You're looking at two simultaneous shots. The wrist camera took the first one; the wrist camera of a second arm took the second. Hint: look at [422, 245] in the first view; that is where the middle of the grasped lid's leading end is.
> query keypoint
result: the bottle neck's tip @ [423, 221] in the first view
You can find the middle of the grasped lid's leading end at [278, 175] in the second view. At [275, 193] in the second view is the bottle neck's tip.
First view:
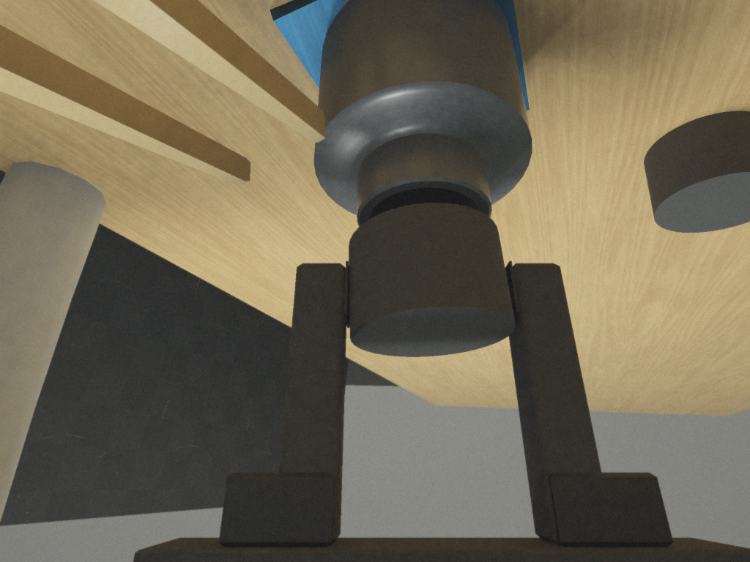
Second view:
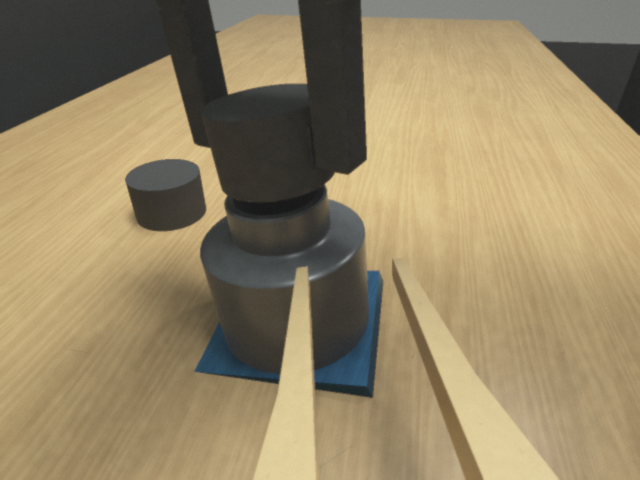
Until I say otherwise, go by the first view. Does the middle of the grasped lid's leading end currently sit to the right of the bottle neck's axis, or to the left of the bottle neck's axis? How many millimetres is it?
0.7 mm left

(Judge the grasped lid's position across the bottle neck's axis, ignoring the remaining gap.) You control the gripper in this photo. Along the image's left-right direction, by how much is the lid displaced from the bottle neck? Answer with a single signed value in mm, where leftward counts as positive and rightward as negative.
+0.7 mm

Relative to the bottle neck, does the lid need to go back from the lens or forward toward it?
Forward toward the lens, 3.2 mm.

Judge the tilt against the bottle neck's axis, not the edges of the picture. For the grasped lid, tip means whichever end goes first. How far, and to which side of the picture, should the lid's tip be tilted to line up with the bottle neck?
2.1° to the right

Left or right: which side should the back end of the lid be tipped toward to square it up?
Left

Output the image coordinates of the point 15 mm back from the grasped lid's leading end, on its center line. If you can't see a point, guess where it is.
[426, 290]

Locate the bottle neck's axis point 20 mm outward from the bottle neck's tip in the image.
[426, 281]

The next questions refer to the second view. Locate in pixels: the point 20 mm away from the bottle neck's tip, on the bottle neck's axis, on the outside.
[267, 144]

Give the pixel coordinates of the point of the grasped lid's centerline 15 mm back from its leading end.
[271, 137]

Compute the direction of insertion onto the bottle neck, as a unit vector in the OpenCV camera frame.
[0.10, 0.83, 0.55]

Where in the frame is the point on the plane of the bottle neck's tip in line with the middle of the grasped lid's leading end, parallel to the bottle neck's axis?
[281, 189]

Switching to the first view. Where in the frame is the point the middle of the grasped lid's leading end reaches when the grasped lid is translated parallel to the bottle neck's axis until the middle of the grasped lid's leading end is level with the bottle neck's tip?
[421, 226]

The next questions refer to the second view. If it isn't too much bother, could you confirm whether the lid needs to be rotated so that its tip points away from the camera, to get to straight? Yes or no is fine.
Yes
